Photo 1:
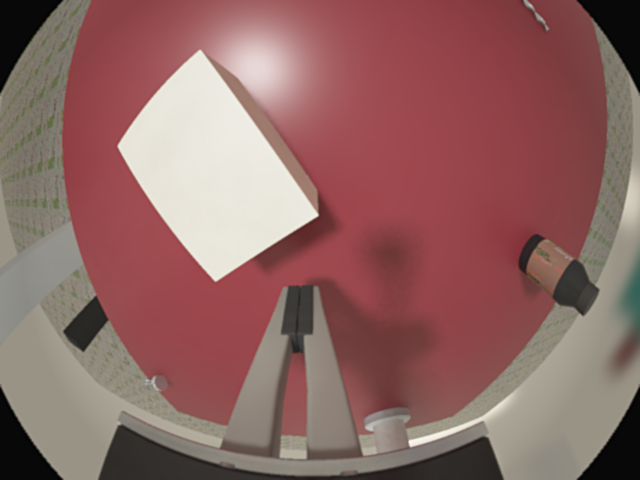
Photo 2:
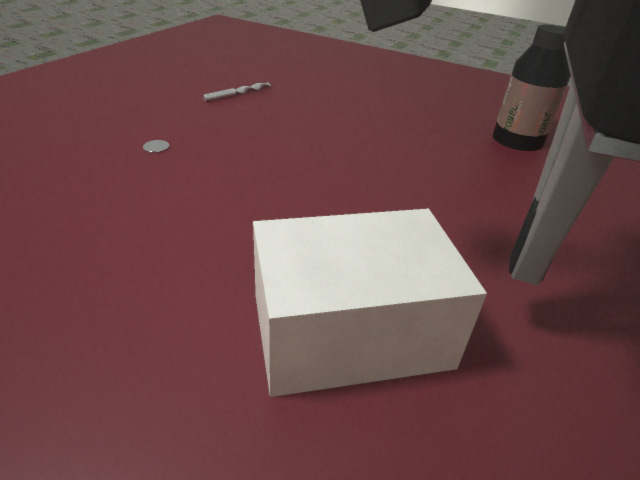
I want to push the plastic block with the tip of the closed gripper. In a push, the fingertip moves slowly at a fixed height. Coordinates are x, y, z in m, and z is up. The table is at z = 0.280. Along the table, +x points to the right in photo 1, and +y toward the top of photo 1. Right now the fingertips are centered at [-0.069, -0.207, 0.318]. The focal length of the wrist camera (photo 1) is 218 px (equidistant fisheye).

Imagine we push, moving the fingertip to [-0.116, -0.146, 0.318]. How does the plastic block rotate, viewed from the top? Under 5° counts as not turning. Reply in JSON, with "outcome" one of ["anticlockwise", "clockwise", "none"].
{"outcome": "clockwise"}
